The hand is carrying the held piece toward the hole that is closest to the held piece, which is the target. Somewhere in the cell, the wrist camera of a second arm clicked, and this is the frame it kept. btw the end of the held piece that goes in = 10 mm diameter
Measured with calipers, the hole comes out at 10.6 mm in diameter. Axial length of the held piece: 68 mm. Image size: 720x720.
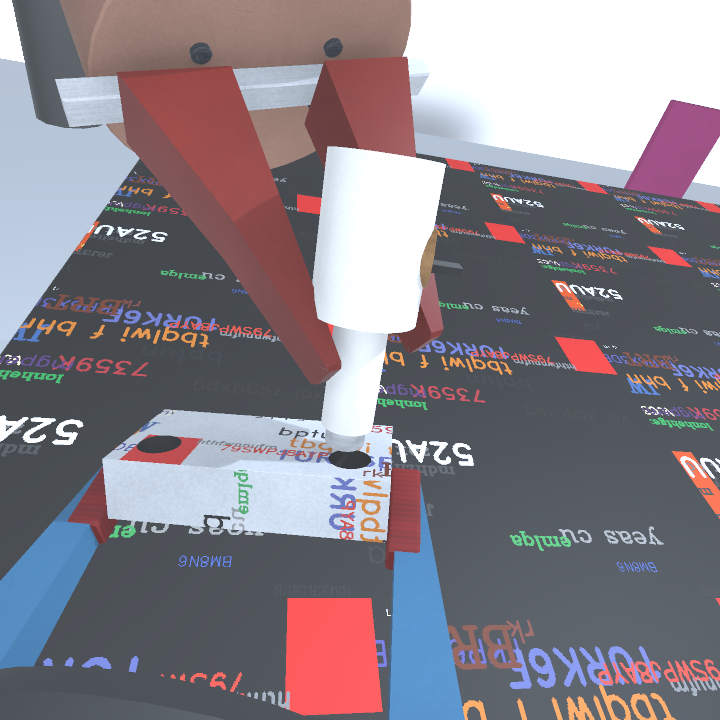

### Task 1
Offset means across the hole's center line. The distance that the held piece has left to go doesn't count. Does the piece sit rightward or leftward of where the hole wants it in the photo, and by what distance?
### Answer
Leftward, 1.6 mm
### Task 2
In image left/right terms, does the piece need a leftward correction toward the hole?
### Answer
No
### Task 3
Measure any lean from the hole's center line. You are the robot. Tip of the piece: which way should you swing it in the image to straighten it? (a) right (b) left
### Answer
a
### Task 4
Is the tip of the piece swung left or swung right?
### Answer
It's swung left.
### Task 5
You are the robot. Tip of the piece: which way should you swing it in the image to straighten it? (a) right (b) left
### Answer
a
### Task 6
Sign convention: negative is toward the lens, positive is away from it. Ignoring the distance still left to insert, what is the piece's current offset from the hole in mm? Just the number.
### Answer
3.4
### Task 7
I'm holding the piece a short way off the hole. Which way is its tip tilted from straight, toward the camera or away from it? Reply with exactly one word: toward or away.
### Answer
away
